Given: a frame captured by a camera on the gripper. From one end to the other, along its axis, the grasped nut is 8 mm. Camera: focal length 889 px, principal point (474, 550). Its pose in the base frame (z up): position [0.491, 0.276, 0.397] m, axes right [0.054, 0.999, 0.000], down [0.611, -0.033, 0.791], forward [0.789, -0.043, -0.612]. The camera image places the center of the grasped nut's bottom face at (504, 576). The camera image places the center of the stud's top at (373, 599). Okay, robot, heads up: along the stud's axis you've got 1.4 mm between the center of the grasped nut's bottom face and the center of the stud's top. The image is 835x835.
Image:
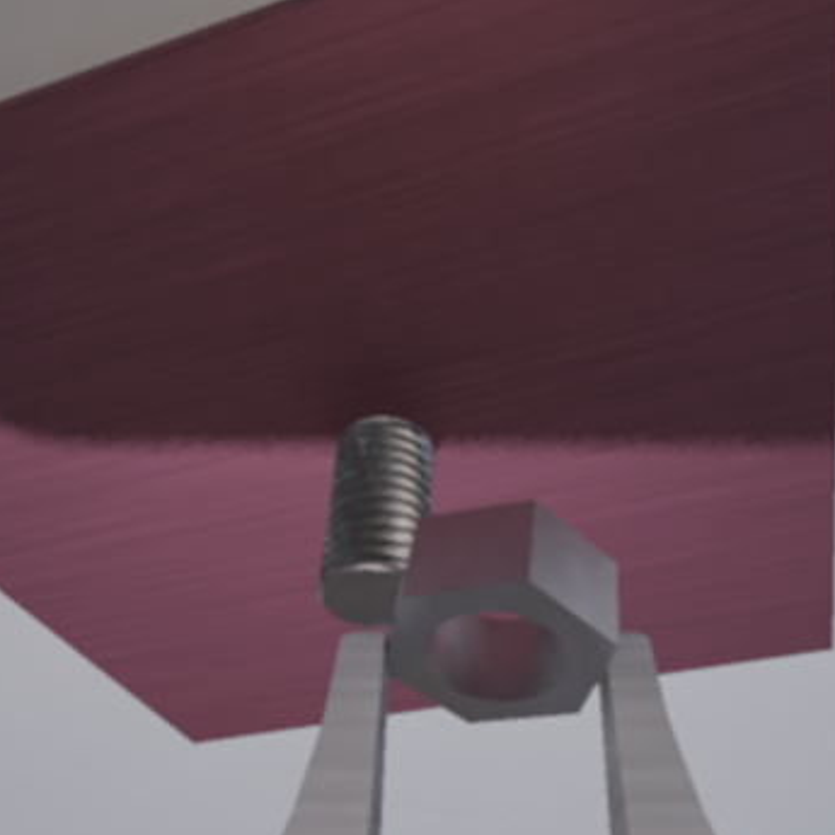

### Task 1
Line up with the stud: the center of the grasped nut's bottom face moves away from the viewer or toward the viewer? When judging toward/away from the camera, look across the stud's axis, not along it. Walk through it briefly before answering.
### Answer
Leading end at (504, 576), stud at (373, 599)
Gap along the axis ≈ 1.4 mm
Pushed straight on, it lands at (503, 562)
Its miss has a component of 41.6 px toward the viewer
Scale that way ≈ 6.86 px/mm
Offset = 41.6 / 6.86 = 6.1 mm
Answer: Away

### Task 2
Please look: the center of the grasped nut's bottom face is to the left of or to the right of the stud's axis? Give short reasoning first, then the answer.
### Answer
Leading end at (504, 576), stud at (373, 599)
Gap along the axis ≈ 1.4 mm
Pushed straight on, it lands at (503, 562)
Its miss has a component of 129.0 px to the right
Scale that way ≈ 11.75 px/mm
Offset = 129.0 / 11.75 = 11.0 mm
Answer: Right

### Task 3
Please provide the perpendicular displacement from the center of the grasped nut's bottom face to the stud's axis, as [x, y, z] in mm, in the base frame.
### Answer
[4.9, -11.6, 0.0]

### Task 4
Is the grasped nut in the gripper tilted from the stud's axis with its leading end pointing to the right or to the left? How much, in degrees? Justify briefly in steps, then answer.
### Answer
Leading end at (504, 576)
10 mm back along its center line: (494, 675)
If it were straight, that would be at (506, 684)
The difference has a component of 13.3 px to the left
At about 13.41 px/mm, that's 13.3 / 13.41 = 1.0 mm
Its rear end leans asin(1.0 / 10) = 6° that way, so its leading end points to the right
Answer: Right, 6°

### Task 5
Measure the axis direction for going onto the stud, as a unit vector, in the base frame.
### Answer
[0.00, 0.00, -1.00]

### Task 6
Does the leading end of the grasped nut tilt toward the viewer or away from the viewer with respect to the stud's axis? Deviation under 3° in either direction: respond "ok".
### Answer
Away

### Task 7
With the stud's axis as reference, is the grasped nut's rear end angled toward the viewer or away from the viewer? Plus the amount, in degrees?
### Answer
Toward, 6°

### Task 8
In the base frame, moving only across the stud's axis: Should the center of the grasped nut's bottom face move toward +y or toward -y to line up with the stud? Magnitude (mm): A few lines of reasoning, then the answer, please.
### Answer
Move to the right ≈ -11.0 mm, along [0.11, 0.99, 0.00]
Move away from the viewer ≈ 6.1 mm, along [0.99, -0.11, 0.00]
y: -11.0 × 0.99 + 6.1 × -0.11 = -11.6 mm
Answer: -y, 11.6 mm
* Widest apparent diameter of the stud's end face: 110 px
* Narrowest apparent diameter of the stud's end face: 62 px
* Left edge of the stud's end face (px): (318, 598)
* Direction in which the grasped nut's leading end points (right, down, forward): [0.09, -0.71, 0.69]
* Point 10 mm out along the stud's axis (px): (364, 702)
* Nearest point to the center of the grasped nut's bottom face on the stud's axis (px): (372, 613)
